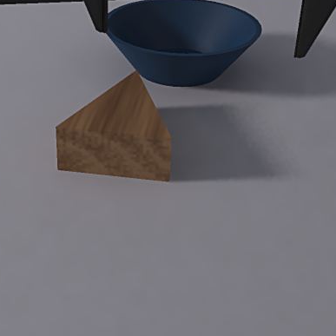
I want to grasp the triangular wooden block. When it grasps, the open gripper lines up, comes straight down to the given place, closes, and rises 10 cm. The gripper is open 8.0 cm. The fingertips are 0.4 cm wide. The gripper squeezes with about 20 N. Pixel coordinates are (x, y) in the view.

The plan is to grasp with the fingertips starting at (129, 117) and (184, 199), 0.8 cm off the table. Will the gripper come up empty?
Yes
